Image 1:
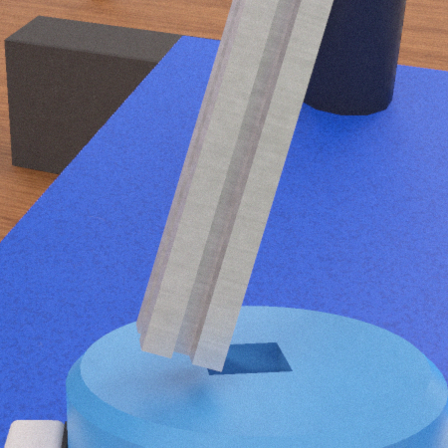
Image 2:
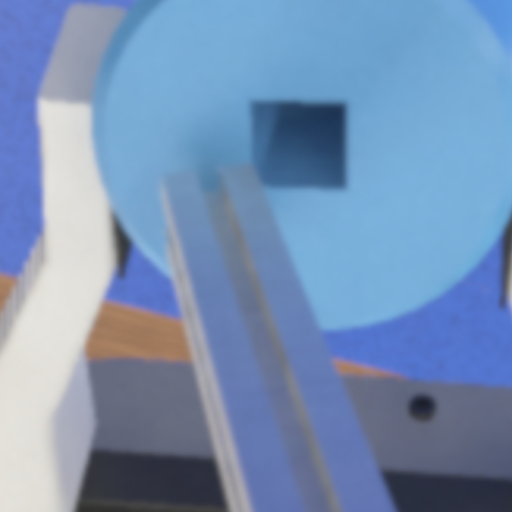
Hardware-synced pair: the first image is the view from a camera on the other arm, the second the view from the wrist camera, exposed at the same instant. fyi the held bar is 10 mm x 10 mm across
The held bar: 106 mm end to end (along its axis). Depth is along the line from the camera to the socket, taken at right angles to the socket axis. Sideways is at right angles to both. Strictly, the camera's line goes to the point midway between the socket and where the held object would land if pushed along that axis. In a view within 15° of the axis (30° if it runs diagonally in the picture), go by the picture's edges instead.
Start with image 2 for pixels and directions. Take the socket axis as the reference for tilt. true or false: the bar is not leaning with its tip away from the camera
false

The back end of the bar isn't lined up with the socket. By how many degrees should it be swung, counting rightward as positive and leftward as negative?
-17°

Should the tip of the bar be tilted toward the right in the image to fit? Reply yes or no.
yes

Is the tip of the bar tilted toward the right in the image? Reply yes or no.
no

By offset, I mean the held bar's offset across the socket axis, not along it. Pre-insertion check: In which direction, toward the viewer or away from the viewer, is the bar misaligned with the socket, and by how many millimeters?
Away from the viewer, 9.0 mm

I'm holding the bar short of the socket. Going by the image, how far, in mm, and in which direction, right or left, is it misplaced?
6.7 mm, left
